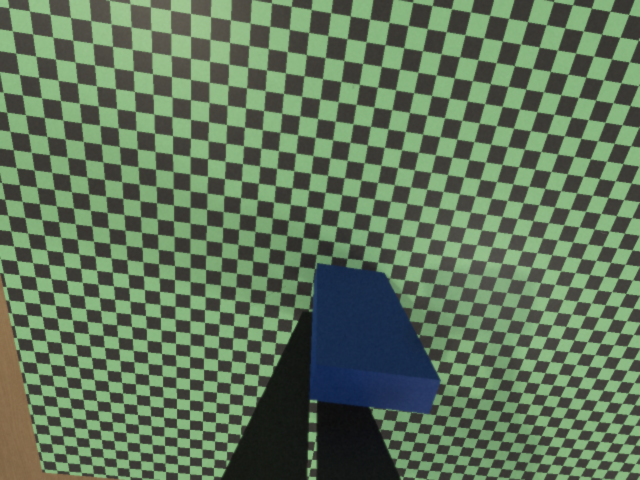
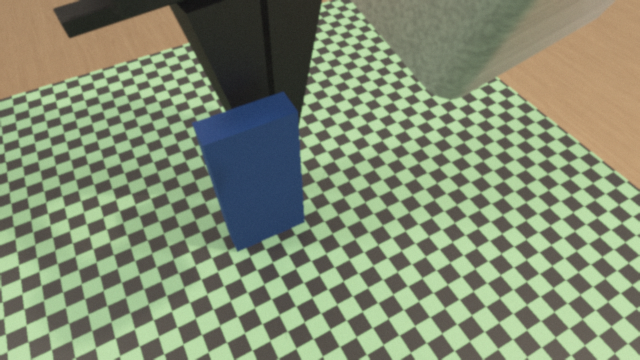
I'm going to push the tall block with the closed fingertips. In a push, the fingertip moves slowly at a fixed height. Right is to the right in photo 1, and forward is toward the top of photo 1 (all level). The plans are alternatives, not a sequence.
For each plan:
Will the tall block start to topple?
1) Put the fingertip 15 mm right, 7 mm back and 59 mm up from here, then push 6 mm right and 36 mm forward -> Yes.
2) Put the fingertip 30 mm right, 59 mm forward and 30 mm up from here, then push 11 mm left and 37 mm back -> Yes.
